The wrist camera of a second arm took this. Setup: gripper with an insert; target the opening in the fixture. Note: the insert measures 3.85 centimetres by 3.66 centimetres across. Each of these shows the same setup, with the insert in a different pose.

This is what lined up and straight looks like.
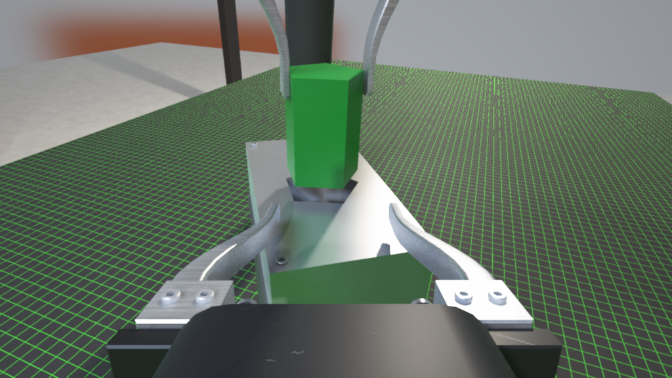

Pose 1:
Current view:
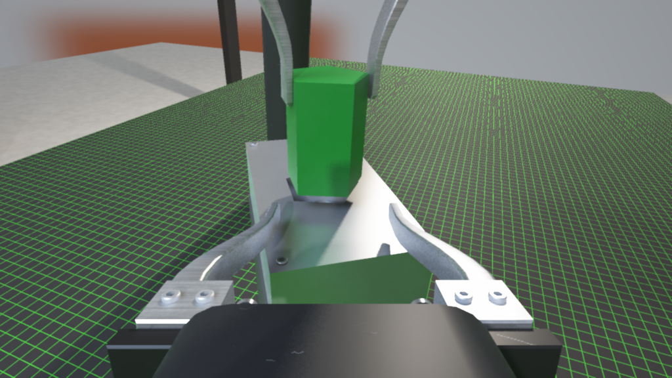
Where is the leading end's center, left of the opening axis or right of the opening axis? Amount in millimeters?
right, 1.5 mm
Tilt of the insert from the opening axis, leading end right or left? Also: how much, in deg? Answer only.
0°
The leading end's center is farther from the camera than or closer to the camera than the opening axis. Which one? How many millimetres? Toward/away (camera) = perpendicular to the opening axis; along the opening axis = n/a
closer, 9.2 mm
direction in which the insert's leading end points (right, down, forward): [-0.03, 0.87, 0.49]

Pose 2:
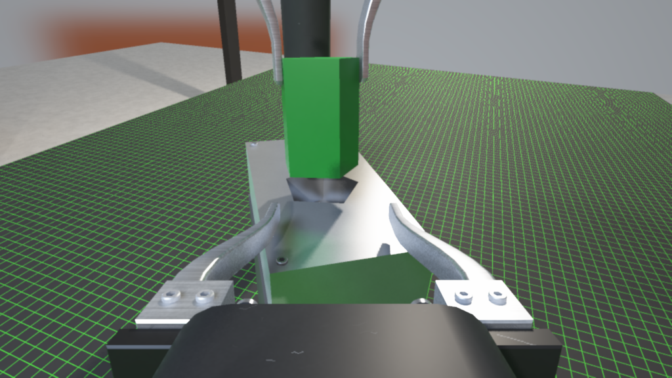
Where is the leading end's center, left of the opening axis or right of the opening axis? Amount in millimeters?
left, 0.9 mm
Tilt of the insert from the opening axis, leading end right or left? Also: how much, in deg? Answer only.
right, 2°
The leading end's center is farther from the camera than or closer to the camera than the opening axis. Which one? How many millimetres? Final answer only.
closer, 6.0 mm
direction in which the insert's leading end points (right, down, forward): [0.01, 0.93, 0.36]

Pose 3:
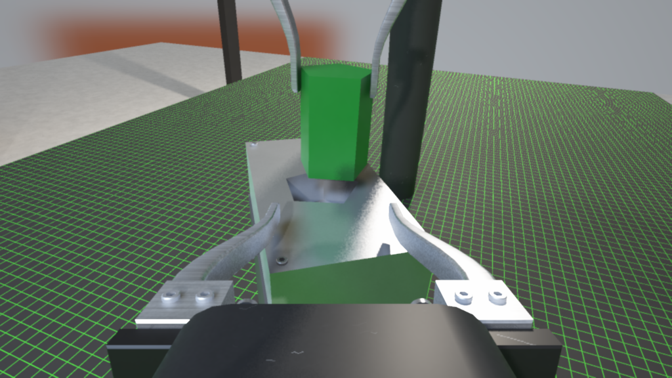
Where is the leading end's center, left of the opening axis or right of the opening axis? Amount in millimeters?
right, 6.2 mm
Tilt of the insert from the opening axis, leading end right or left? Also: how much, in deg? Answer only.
0°
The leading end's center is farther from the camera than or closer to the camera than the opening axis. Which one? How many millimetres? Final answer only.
farther, 12.6 mm
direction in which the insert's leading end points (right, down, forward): [-0.04, 0.87, 0.49]

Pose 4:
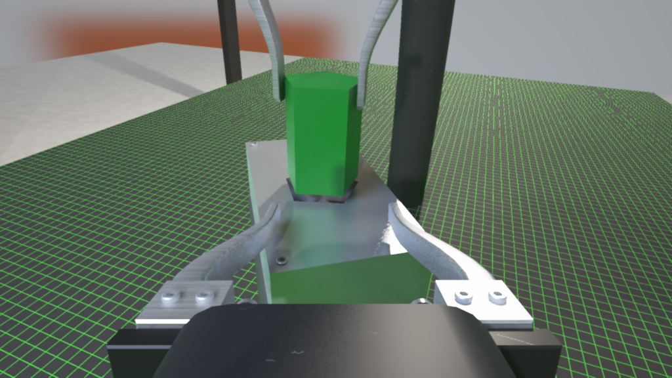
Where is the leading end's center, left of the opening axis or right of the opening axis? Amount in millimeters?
right, 0.3 mm
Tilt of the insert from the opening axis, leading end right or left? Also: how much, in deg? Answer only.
0°
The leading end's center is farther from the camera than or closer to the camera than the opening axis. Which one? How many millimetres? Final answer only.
closer, 0.6 mm
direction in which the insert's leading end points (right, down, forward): [-0.03, 0.87, 0.50]

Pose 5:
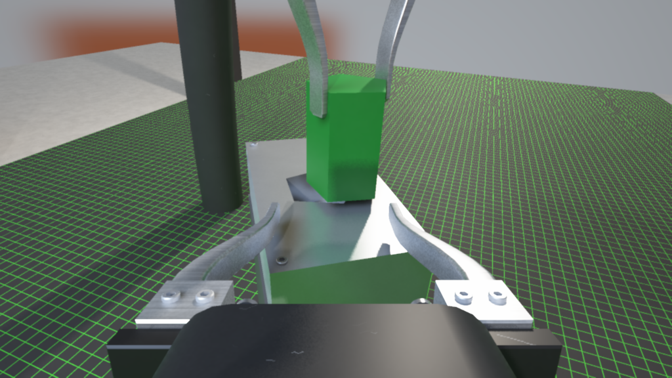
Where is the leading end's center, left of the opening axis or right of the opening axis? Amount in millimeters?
right, 12.3 mm
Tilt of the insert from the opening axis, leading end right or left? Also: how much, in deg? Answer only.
0°
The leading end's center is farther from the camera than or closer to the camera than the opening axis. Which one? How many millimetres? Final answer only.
closer, 5.3 mm
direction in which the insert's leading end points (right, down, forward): [-0.03, 0.87, 0.49]

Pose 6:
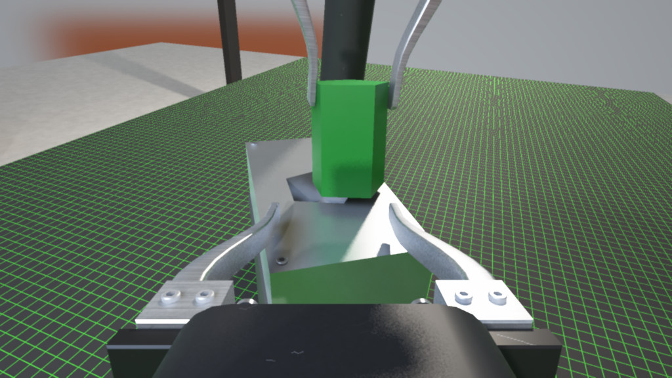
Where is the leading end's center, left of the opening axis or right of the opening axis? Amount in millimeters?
right, 13.9 mm
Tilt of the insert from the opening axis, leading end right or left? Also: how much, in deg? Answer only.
right, 2°
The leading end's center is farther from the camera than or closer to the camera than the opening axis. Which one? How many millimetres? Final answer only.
closer, 5.5 mm
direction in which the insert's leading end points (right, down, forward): [0.00, 0.94, 0.35]
